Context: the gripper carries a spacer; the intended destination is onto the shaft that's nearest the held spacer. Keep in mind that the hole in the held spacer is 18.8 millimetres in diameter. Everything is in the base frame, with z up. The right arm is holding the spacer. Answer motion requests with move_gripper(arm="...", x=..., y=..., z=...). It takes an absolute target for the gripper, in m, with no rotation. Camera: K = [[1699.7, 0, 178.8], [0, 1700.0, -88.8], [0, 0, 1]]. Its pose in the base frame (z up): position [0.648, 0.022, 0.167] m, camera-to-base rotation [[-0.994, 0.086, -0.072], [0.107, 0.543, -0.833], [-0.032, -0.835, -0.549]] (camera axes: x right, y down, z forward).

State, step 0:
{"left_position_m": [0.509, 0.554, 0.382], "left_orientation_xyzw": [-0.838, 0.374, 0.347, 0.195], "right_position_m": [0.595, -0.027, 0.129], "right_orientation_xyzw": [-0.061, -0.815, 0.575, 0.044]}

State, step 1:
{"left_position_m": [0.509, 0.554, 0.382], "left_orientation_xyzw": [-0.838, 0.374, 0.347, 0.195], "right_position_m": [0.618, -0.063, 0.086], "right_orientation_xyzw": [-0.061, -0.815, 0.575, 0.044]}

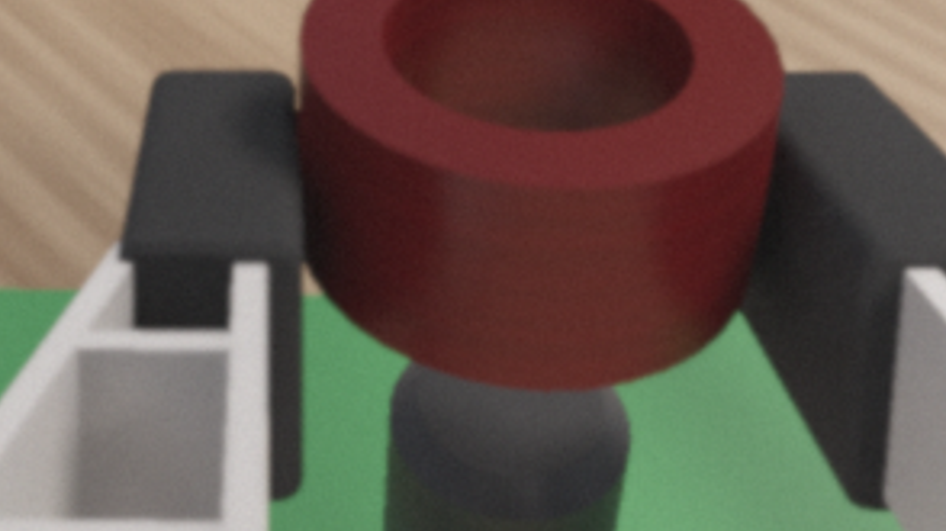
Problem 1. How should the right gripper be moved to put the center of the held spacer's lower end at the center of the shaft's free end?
move_gripper(arm="right", x=0.617, y=-0.063, z=0.070)

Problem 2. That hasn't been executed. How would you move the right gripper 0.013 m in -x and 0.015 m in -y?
move_gripper(arm="right", x=0.605, y=-0.078, z=0.086)
